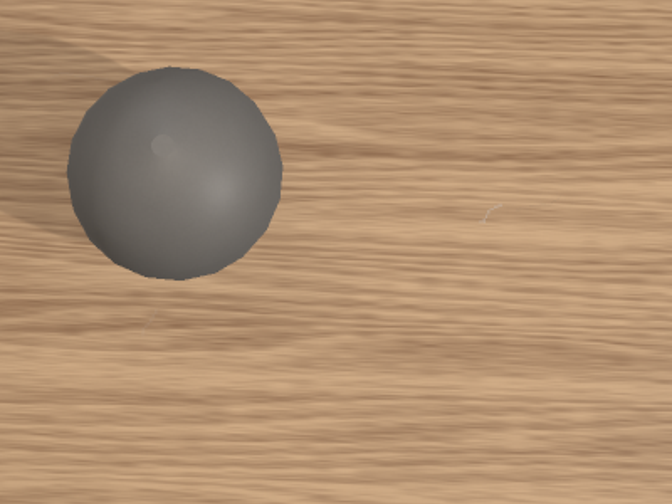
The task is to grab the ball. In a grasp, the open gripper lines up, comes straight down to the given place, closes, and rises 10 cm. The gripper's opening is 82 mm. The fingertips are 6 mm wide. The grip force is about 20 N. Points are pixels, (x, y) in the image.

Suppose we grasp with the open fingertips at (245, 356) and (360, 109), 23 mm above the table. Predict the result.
The fingers miss it, and close on air.
